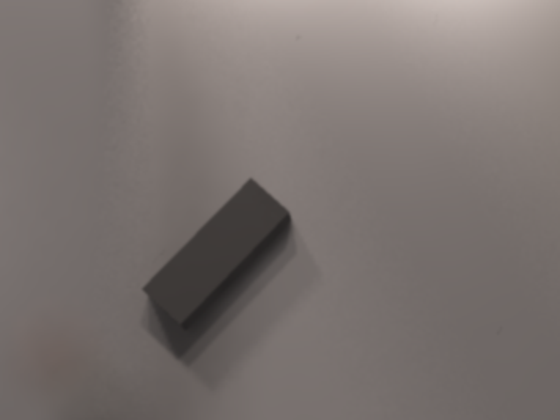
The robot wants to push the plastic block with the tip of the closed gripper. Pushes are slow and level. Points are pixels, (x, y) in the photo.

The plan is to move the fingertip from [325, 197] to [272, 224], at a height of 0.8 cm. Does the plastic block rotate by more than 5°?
No
